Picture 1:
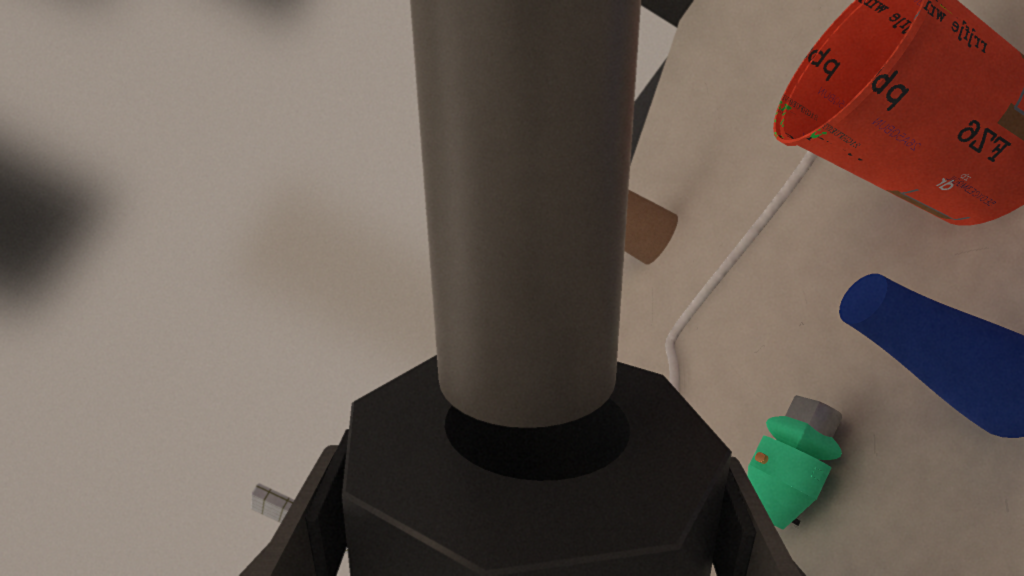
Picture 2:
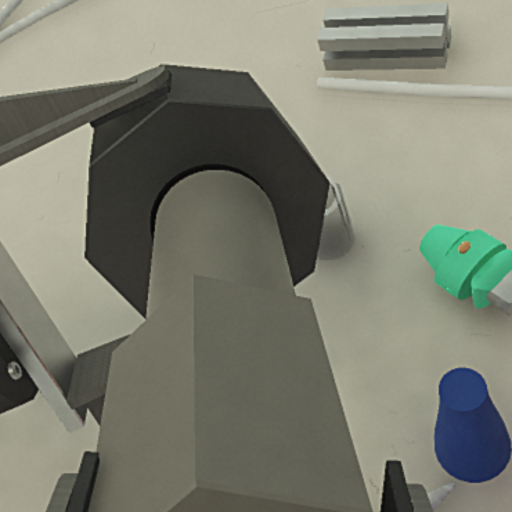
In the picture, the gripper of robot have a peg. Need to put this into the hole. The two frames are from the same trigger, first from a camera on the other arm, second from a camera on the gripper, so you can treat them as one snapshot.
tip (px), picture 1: (526, 373)
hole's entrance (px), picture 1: (536, 420)
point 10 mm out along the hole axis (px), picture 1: (538, 371)
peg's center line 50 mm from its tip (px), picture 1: (525, 70)
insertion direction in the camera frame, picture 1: [-0.02, 0.94, 0.35]
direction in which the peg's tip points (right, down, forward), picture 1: [0.01, 0.91, 0.41]
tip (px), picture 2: (215, 227)
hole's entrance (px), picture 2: (211, 223)
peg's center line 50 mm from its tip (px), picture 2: (223, 322)
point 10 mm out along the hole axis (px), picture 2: (215, 237)
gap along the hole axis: 9 mm
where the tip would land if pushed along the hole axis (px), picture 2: (212, 214)
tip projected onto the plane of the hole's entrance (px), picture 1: (525, 416)

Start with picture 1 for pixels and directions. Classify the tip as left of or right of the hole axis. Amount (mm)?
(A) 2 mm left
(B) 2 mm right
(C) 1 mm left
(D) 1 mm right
A

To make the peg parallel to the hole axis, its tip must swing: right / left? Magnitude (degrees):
left, 1.6°

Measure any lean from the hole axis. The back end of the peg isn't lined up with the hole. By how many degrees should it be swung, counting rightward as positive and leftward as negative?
+1.6°

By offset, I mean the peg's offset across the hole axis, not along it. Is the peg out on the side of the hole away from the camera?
Yes

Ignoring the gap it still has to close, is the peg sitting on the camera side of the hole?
No

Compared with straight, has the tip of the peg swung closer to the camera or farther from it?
farther
